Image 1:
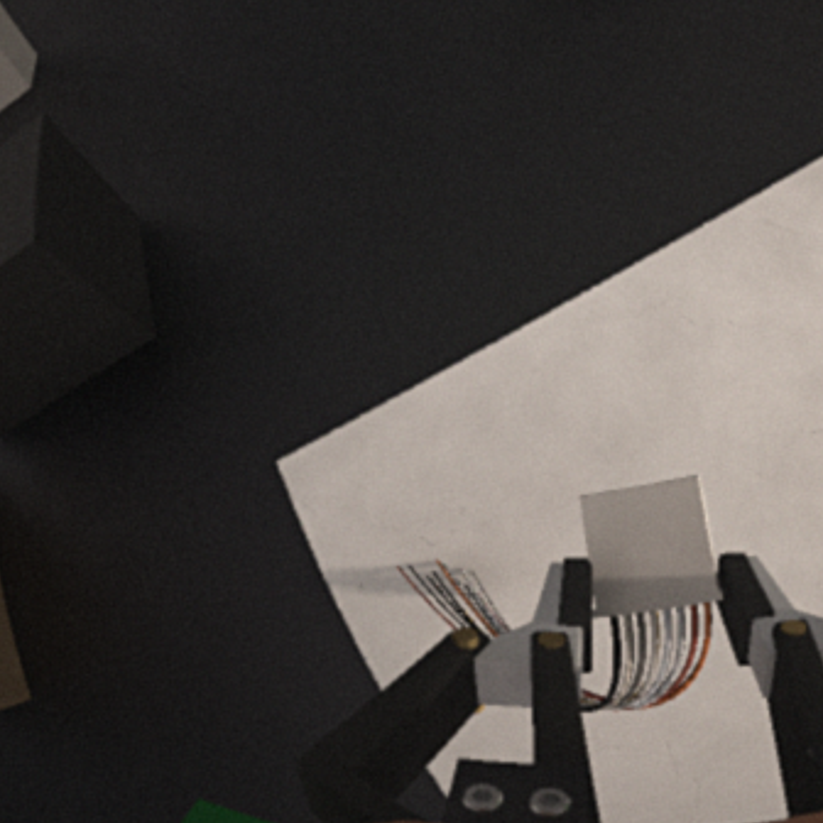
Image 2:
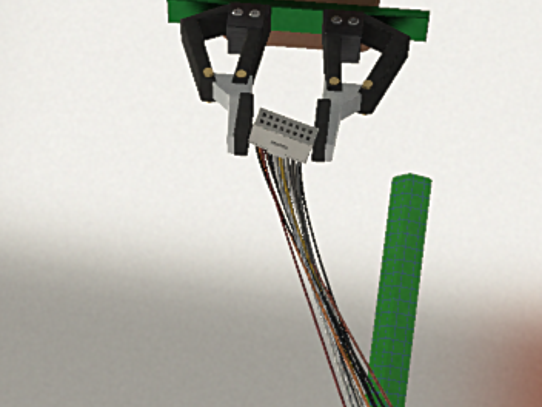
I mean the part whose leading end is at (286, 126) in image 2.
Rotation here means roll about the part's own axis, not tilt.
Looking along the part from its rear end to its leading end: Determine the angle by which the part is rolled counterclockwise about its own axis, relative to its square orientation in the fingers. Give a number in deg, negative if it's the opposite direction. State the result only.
14
